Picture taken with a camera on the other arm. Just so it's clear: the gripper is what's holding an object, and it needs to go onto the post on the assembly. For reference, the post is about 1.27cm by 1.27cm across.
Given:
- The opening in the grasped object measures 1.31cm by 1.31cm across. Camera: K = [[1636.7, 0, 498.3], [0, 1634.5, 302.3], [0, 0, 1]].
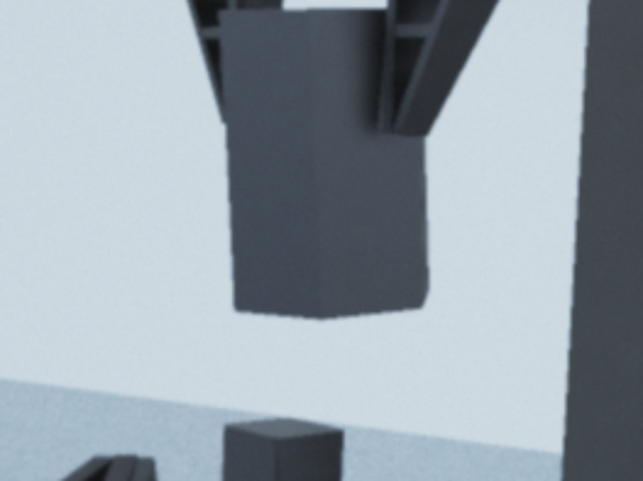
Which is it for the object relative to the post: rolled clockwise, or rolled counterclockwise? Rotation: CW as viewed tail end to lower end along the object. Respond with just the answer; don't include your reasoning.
clockwise

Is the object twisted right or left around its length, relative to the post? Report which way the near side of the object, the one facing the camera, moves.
left

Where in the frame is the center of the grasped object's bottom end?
(334, 302)

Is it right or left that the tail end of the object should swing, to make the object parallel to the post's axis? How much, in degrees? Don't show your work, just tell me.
right, 4°

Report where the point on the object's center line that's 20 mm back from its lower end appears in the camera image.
(329, 163)

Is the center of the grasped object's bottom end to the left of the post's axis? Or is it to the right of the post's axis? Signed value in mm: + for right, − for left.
6

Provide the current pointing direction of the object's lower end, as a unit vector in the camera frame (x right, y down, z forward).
[0.02, 0.99, 0.17]

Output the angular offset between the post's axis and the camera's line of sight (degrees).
80°

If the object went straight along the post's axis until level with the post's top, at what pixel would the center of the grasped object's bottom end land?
(329, 422)

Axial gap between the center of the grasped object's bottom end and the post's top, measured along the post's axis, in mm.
17 mm

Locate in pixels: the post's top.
(284, 426)

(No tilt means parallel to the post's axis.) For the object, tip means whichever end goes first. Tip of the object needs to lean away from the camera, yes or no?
No

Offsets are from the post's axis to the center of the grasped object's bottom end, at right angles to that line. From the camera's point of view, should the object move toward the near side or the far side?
Toward the near side.

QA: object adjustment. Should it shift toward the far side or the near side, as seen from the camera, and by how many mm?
Near side, 5 mm
